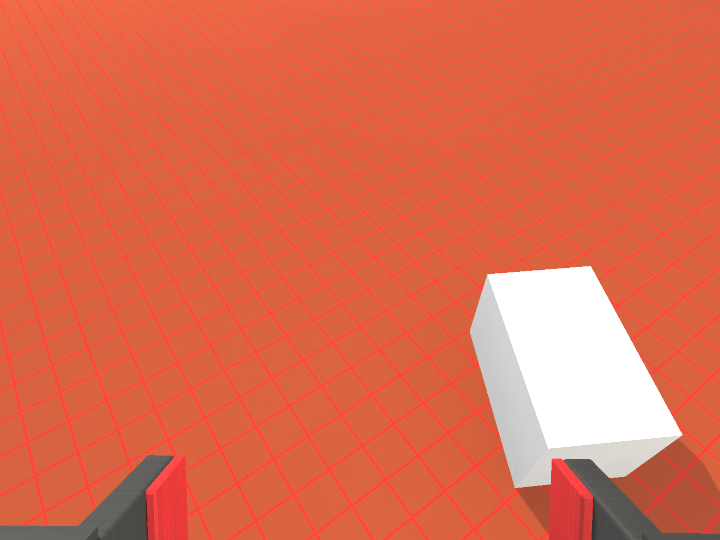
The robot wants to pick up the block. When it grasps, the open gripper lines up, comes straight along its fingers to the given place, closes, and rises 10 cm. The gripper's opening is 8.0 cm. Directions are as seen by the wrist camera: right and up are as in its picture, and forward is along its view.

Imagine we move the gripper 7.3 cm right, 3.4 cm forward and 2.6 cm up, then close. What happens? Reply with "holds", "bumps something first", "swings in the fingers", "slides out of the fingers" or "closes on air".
holds
